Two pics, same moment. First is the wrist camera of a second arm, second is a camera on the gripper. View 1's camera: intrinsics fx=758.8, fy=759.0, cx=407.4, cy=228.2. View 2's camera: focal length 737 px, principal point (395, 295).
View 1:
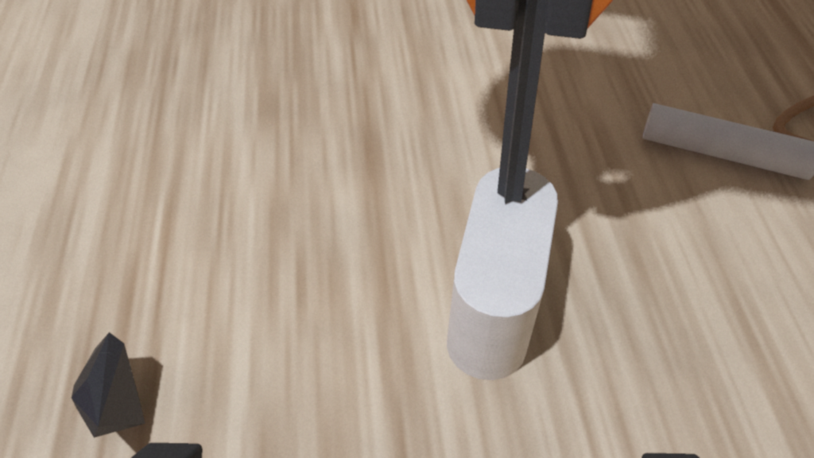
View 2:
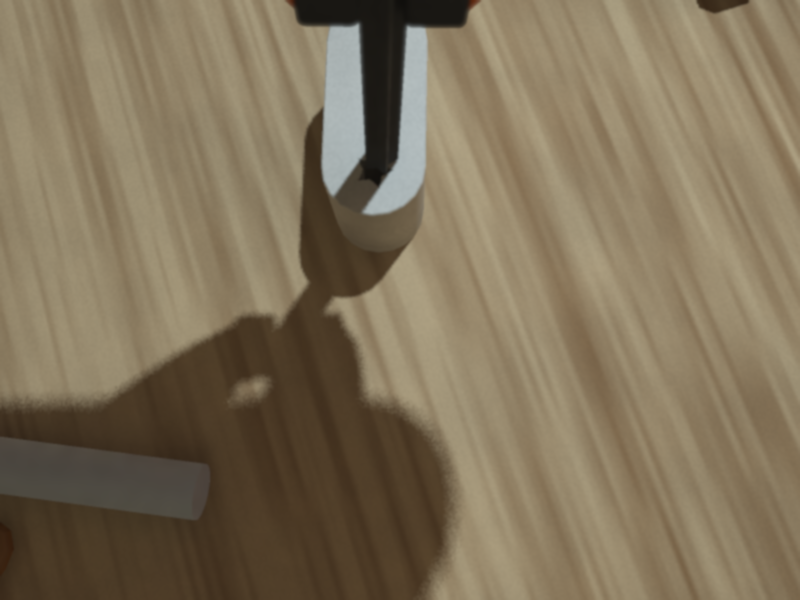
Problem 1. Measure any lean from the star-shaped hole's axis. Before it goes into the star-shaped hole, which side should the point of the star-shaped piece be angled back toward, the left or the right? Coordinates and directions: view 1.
It should be angled back toward the left.
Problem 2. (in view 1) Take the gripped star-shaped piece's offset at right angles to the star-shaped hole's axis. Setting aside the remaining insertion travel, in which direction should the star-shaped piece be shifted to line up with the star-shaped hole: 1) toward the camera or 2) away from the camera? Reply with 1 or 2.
2
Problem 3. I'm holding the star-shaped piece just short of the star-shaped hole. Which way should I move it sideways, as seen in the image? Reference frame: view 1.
Right.
